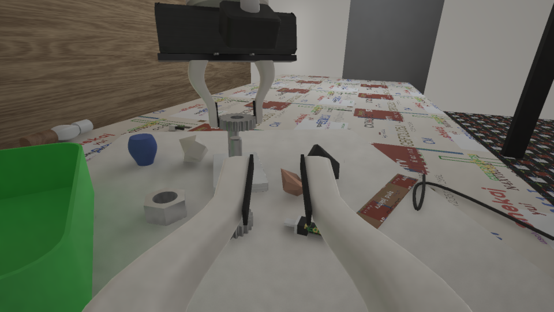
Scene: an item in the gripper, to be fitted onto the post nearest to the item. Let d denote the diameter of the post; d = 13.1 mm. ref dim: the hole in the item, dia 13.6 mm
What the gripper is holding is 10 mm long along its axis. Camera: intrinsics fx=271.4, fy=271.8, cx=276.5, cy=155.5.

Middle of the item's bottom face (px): (237, 126)
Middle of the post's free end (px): (235, 137)
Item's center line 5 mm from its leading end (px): (237, 121)
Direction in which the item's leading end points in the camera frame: [-0.02, 0.93, 0.37]
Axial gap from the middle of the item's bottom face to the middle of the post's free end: 11.8 mm
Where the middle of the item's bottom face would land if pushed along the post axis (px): (237, 137)
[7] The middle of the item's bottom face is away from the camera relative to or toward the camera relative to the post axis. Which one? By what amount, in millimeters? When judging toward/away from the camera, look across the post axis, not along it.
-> Unclear from this view: probably between 3.0 mm toward and 11.0 mm away. I'd look again from closer, or from another side.
